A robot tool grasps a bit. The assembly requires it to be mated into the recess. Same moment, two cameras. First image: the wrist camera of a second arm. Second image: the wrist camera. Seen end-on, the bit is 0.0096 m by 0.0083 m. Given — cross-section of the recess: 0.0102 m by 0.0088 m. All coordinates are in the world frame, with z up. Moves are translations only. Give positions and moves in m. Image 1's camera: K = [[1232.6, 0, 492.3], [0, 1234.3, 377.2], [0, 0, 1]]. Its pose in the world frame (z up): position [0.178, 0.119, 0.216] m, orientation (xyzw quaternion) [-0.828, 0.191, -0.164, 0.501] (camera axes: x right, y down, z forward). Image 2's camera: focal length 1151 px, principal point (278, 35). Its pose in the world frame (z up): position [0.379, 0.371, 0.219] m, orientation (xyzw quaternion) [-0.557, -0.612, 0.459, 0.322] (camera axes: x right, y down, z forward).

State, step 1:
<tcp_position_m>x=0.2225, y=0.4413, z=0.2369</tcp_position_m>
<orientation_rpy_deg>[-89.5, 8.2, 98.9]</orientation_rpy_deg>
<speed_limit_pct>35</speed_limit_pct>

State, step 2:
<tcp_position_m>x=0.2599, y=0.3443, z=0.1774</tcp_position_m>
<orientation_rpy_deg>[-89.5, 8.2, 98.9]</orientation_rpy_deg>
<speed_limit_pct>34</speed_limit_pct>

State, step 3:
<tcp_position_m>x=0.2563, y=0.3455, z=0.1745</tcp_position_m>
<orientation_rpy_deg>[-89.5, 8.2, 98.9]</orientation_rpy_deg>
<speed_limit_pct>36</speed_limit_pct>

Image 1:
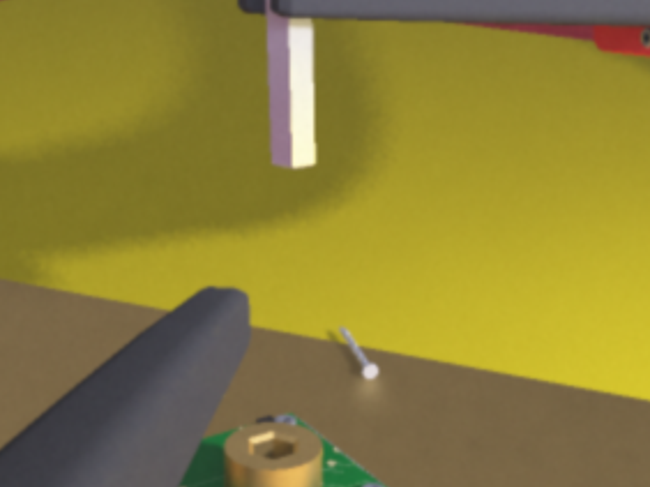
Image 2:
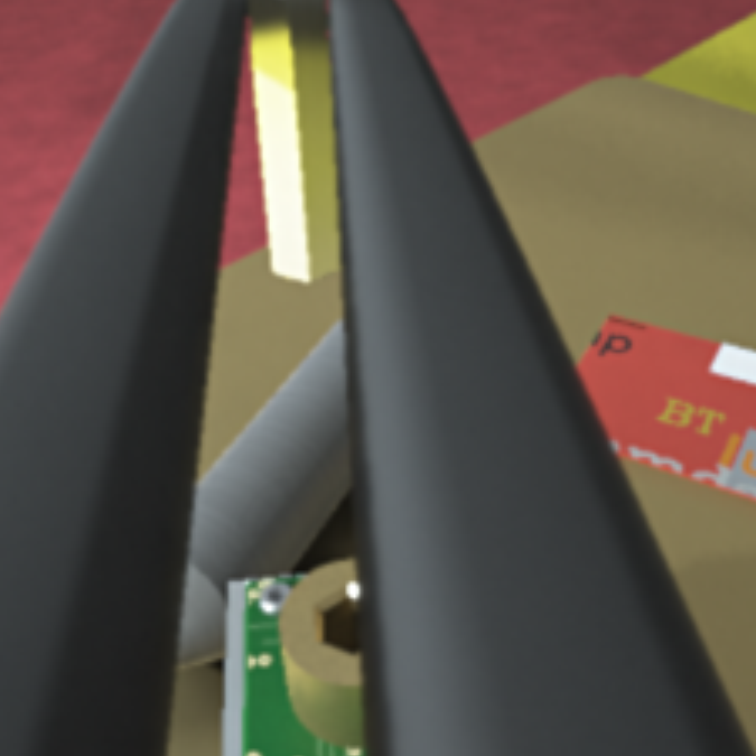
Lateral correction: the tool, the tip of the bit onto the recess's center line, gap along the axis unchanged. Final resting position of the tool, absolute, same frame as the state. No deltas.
x=0.2518, y=0.3442, z=0.1745
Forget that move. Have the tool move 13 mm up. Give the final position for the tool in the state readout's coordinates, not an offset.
x=0.2563, y=0.3455, z=0.1875
